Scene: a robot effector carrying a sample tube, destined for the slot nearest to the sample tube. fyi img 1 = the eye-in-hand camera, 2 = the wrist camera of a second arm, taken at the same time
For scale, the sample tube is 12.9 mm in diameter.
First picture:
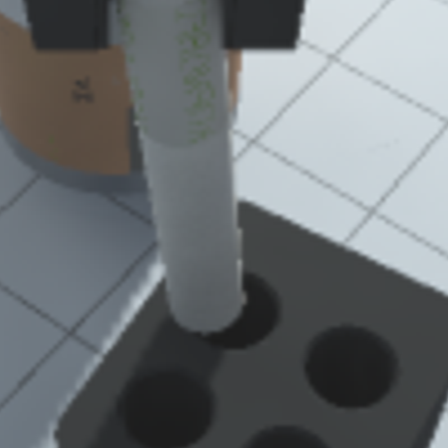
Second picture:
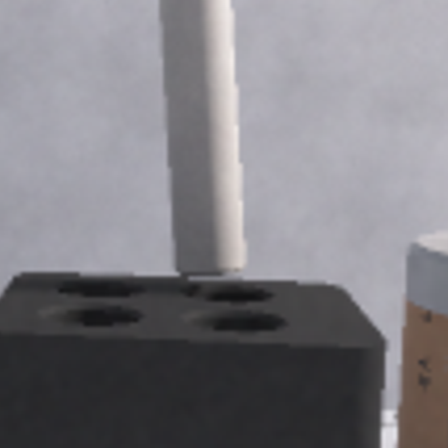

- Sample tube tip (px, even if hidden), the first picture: [206, 302]
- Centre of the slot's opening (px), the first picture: [234, 310]
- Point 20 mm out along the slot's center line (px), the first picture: [239, 244]
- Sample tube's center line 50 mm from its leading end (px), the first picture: [185, 127]
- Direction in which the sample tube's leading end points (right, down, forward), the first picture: [0.08, 0.45, 0.89]
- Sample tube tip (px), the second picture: [210, 272]
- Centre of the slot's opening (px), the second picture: [226, 293]
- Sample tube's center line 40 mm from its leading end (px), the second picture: [197, 52]
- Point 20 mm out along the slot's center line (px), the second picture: [231, 182]
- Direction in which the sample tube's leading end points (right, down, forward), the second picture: [0.06, 1.00, 0.05]
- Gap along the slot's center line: 3.0 mm
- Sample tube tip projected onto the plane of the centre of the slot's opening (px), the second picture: [209, 288]
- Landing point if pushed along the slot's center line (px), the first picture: [206, 312]

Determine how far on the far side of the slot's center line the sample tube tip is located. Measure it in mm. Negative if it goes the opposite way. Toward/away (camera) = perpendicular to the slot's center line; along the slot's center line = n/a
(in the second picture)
3.9

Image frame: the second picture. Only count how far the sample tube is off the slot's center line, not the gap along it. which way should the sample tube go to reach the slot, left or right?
right
